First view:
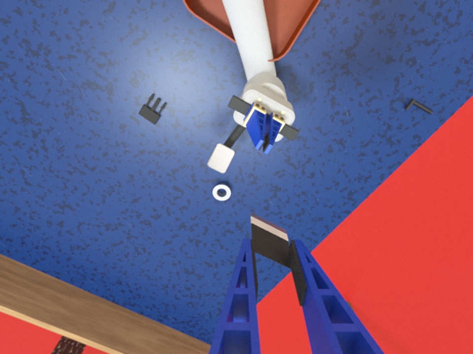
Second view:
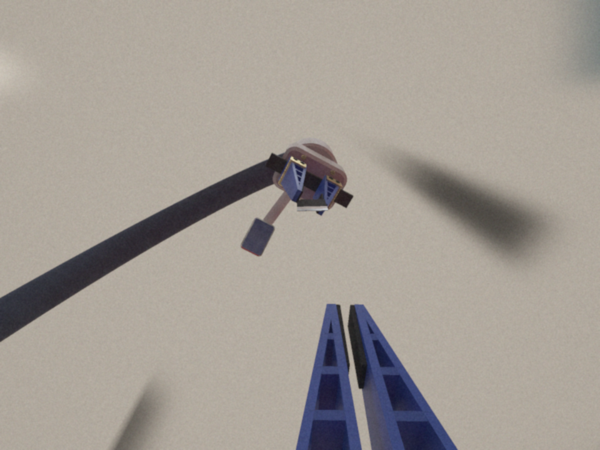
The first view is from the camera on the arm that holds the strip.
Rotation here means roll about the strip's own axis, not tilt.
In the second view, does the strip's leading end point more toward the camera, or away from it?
toward
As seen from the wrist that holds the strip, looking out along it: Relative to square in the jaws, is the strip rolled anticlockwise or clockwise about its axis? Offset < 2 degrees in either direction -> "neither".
clockwise
